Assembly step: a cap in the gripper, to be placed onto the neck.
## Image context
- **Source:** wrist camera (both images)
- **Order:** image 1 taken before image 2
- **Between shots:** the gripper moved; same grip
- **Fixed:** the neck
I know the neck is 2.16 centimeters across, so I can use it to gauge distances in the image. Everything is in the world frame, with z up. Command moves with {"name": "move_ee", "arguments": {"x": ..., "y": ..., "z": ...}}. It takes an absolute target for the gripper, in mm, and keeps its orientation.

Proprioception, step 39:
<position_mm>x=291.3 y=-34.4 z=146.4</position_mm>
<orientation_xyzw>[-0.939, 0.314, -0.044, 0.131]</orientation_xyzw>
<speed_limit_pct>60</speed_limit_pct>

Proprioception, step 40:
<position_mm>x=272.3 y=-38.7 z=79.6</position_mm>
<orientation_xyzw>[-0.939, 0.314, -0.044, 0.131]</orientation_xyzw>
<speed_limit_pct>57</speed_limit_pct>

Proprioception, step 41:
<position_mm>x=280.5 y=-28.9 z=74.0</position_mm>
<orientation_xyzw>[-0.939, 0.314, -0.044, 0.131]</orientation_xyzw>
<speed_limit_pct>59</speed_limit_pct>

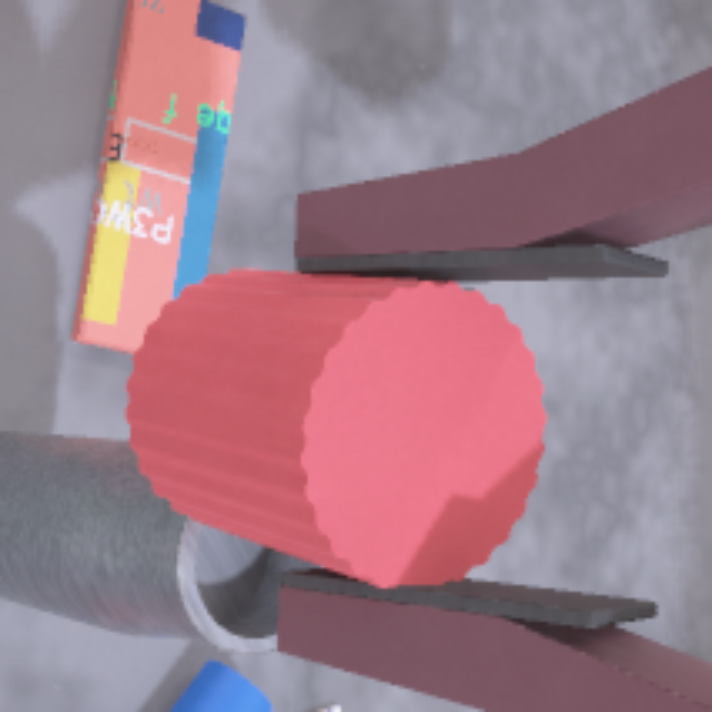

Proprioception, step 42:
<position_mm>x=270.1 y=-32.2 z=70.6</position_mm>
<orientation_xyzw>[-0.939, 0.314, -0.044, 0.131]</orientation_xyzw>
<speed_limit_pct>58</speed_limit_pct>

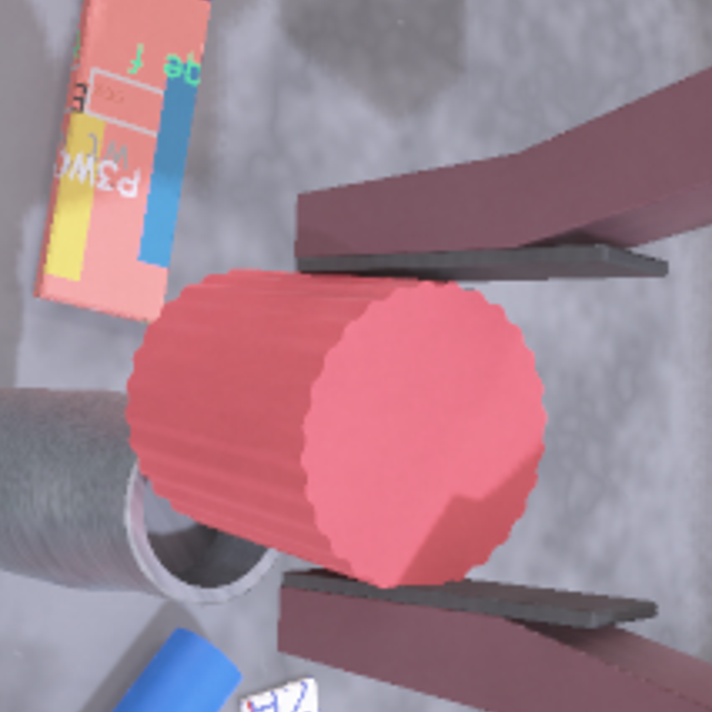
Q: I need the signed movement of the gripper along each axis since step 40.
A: x=-2.2 y=6.5 z=-9.0

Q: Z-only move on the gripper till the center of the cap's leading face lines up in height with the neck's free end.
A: {"name": "move_ee", "arguments": {"x": 270.1, "y": -32.2, "z": 67.2}}

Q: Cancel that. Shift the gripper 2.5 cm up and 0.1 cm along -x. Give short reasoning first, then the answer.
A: Now at x=270.1 y=-32.2 z=70.6
Move by x=-1.0 y=0.0 z=25.0
x: 270.1 - 1.0 = 269.1
y: -32.2 + 0.0 = -32.2
z: 70.6 + 25.0 = 95.6
Final answer: {"name": "move_ee", "arguments": {"x": 269.1, "y": -32.2, "z": 95.6}}
